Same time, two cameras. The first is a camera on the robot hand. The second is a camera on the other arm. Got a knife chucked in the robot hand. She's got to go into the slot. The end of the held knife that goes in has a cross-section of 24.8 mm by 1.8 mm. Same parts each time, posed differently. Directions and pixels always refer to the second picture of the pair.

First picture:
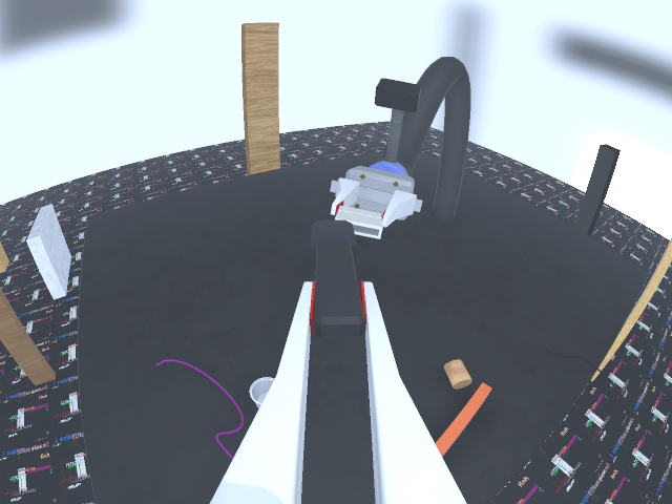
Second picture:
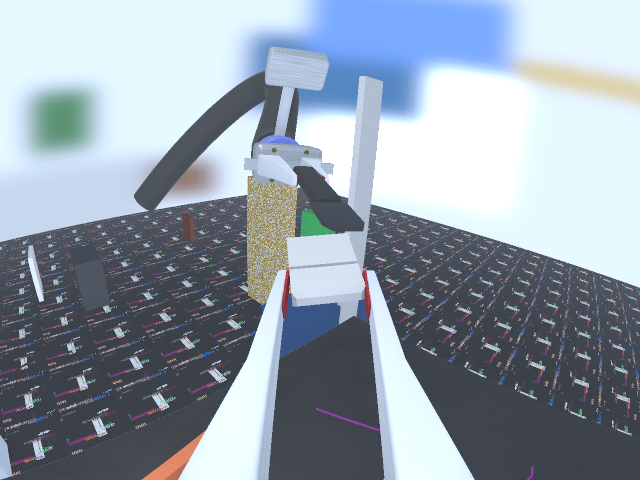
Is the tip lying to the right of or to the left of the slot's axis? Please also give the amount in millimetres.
17 mm right
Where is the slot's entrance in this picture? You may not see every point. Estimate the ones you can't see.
(317, 241)
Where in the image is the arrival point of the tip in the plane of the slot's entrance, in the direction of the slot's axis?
(350, 234)

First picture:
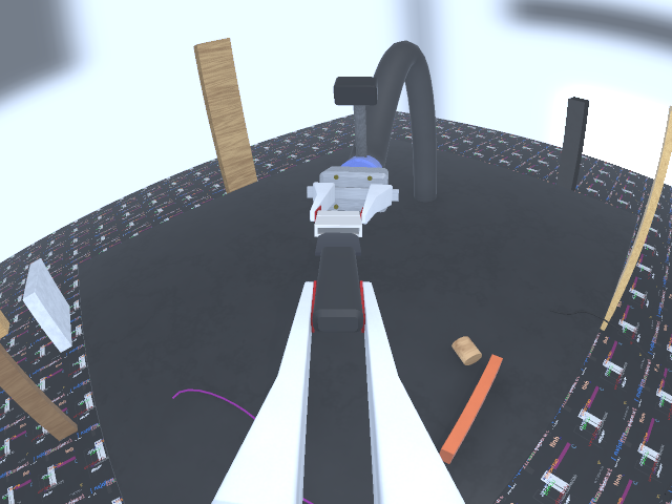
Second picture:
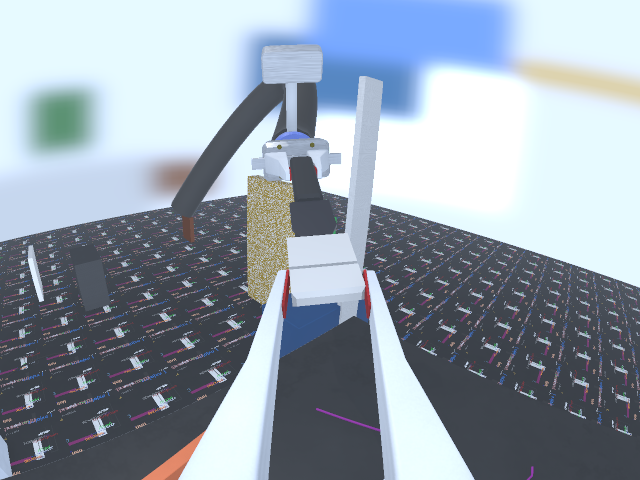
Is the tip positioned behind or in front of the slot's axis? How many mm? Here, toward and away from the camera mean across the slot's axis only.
0 mm
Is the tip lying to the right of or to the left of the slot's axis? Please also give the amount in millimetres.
0 mm
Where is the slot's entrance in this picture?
(317, 241)
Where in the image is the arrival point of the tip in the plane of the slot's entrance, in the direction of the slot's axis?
(317, 241)

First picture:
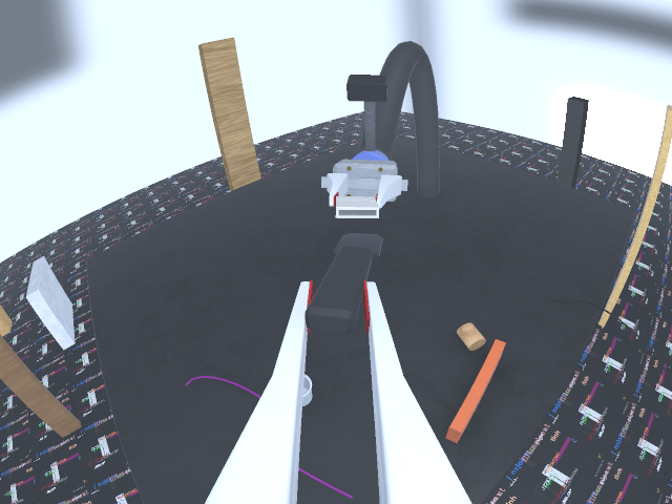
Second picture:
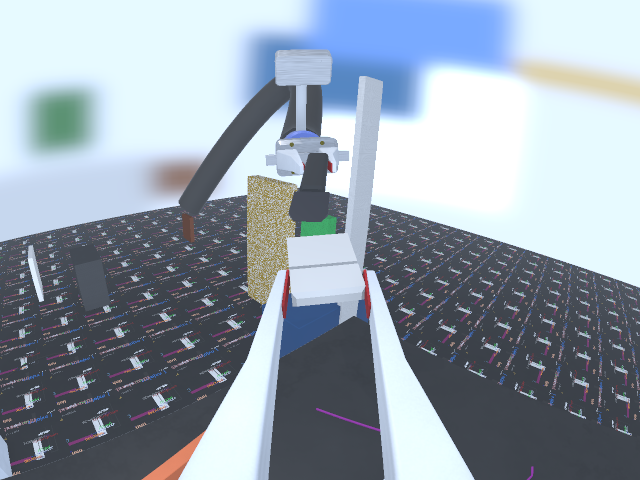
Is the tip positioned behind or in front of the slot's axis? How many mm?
6 mm behind
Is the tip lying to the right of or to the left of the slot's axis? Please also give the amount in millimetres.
3 mm left
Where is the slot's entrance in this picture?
(317, 241)
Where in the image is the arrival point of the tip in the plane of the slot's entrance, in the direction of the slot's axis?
(312, 251)

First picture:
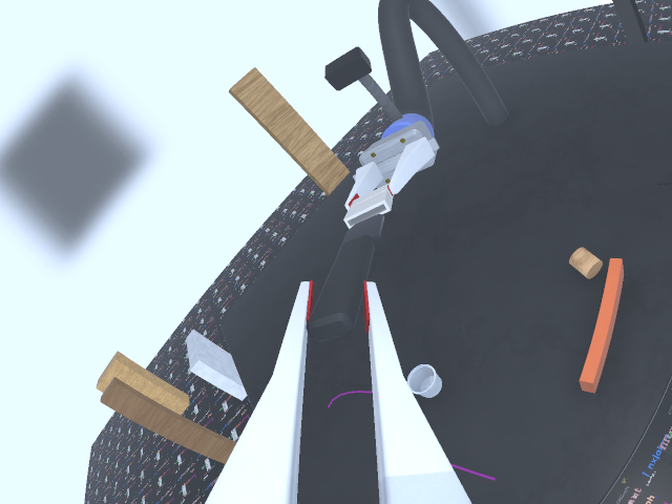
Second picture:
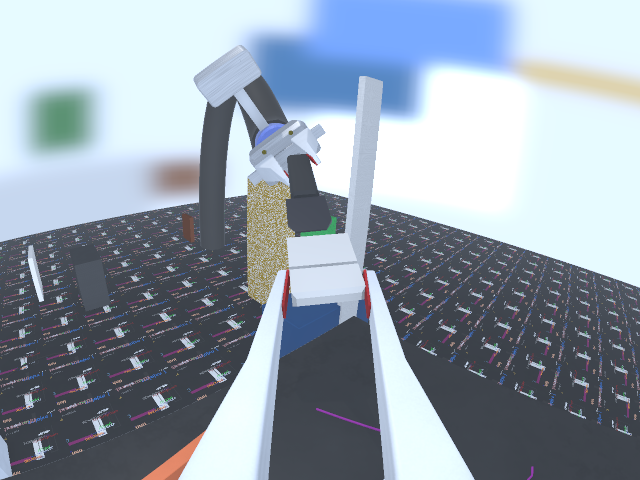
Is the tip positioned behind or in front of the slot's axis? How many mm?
1 mm in front
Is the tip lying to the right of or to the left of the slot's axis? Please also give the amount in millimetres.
2 mm left
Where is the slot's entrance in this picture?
(317, 241)
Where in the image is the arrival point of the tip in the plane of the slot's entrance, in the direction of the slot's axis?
(313, 241)

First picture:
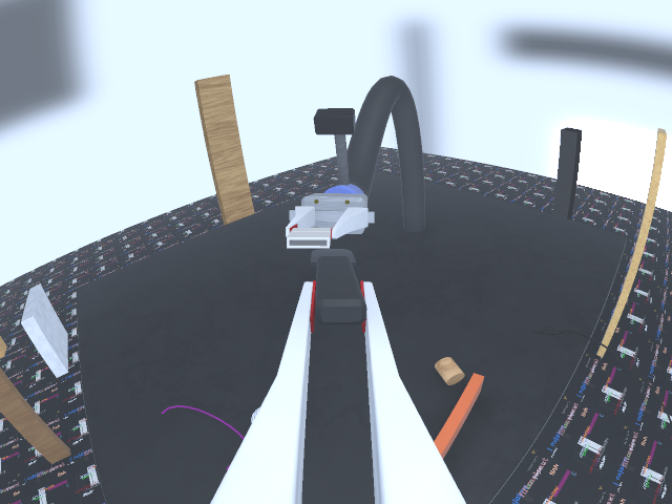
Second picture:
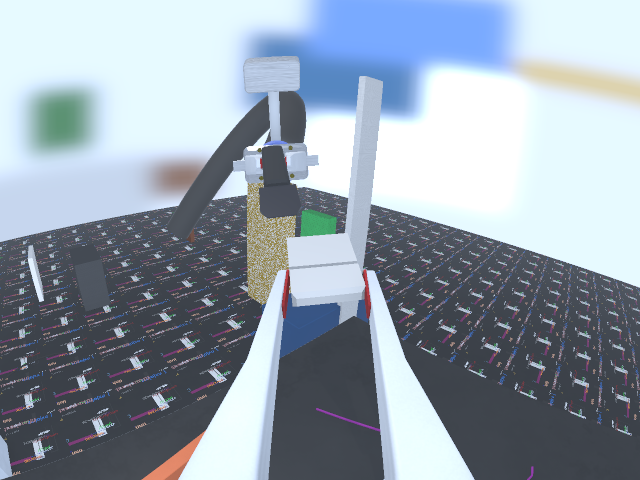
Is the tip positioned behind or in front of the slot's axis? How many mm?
2 mm in front
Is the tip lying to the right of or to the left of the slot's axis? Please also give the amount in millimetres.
17 mm left
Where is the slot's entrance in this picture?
(317, 241)
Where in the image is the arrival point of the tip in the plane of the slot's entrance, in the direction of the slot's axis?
(283, 242)

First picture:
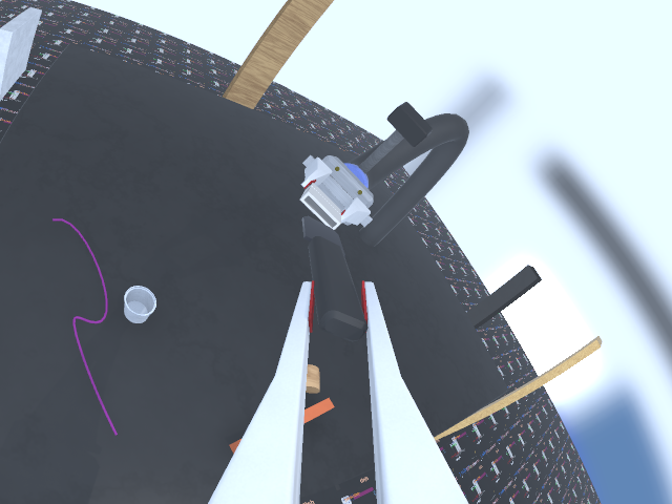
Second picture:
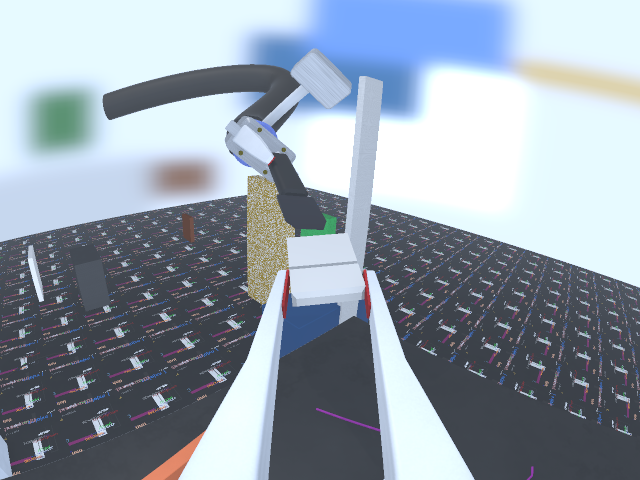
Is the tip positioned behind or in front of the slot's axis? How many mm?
2 mm behind
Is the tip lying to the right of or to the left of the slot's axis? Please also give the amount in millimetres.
3 mm left
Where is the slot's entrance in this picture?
(317, 241)
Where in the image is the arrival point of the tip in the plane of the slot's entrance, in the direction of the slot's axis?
(312, 245)
